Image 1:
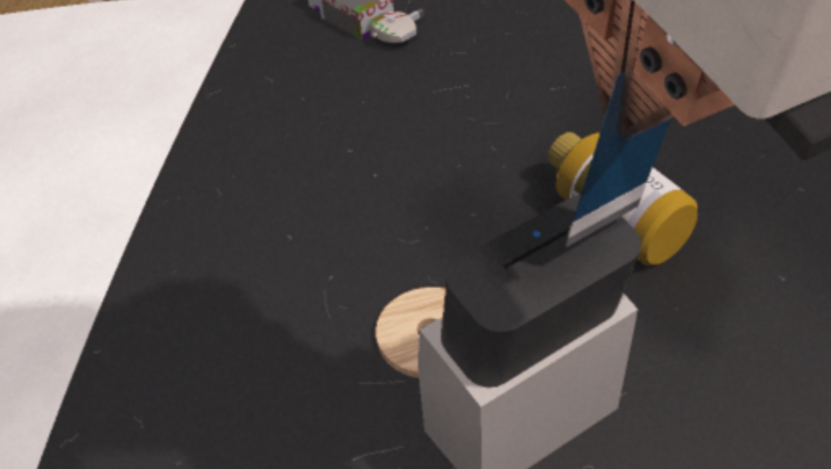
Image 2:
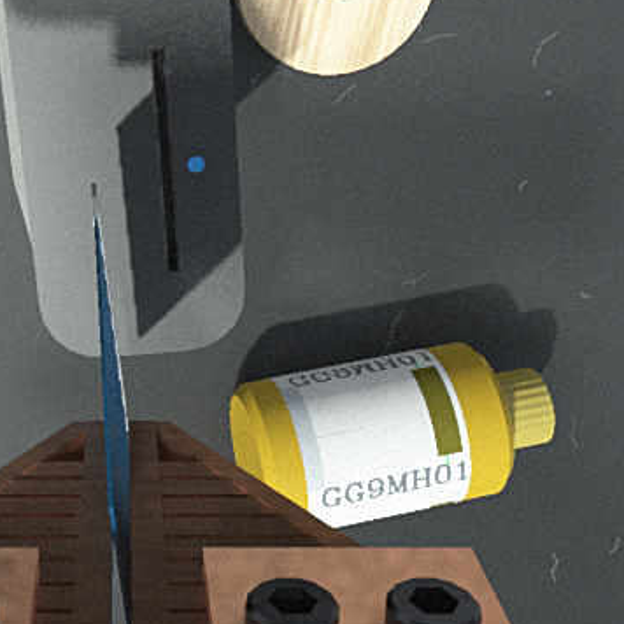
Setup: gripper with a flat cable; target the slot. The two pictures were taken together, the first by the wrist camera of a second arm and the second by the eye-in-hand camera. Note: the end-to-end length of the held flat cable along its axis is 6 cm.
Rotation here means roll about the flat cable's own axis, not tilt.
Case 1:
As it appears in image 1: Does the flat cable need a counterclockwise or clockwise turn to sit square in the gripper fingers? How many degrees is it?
7 degrees clockwise

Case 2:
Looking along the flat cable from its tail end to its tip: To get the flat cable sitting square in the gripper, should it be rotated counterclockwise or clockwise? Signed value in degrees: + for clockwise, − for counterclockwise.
7

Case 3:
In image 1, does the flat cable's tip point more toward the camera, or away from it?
Away

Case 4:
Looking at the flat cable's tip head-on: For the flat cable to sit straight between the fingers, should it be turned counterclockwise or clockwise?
Counterclockwise

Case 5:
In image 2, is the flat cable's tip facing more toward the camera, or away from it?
Away
